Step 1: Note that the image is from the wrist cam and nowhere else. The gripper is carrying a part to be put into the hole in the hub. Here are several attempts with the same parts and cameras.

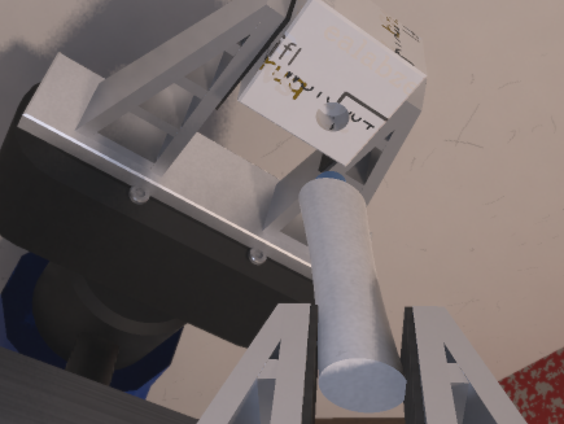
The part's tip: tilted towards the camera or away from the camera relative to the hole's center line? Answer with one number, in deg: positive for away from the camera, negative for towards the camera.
4.7
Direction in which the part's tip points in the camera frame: [-0.10, -0.65, 0.76]

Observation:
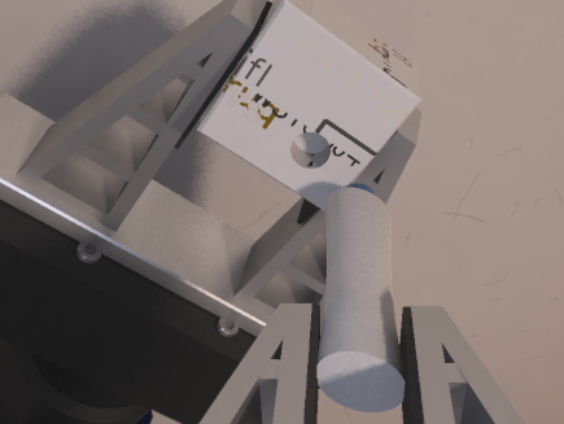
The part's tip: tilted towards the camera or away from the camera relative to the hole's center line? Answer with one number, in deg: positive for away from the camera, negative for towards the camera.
0.5
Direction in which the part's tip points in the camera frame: [0.02, -0.59, 0.81]

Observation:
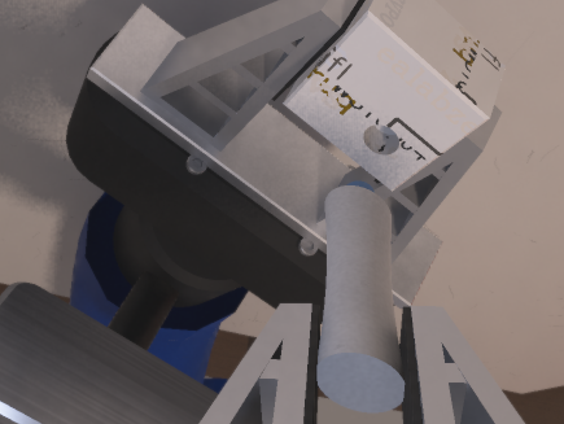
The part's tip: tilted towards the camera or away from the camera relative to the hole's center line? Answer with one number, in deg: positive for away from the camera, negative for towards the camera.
18.6
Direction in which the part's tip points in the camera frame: [0.02, -0.60, 0.80]

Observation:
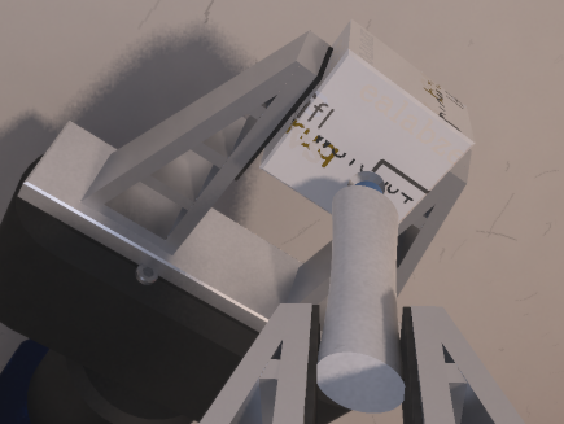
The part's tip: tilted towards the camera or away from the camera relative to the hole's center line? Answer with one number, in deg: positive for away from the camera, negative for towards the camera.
-0.2
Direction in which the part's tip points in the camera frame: [0.05, -0.60, 0.80]

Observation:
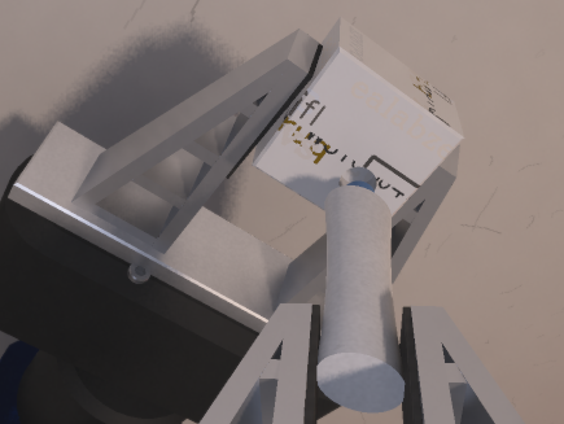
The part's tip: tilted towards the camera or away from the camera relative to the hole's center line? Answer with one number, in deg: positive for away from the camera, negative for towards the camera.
0.0
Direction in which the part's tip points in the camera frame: [0.02, -0.60, 0.80]

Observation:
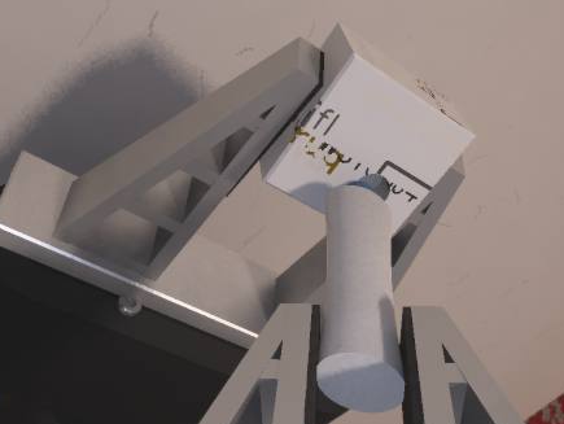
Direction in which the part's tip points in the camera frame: [0.02, -0.60, 0.80]

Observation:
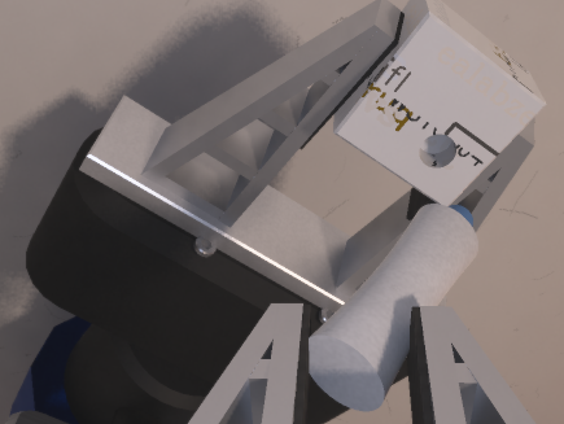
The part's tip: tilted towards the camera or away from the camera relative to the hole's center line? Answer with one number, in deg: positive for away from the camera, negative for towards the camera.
11.7
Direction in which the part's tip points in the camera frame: [0.44, -0.48, 0.76]

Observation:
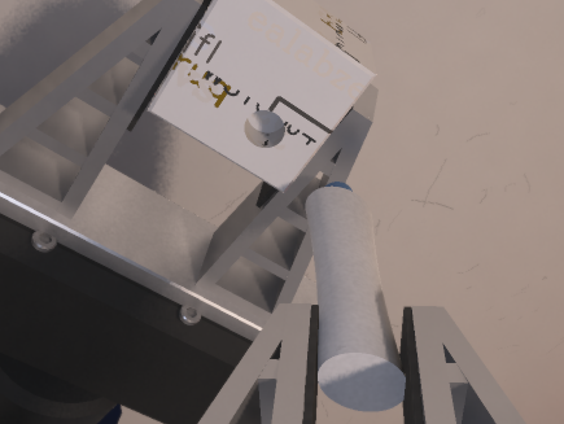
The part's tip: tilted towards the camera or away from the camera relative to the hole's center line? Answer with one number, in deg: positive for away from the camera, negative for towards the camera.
0.3
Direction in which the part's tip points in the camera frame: [-0.07, -0.60, 0.80]
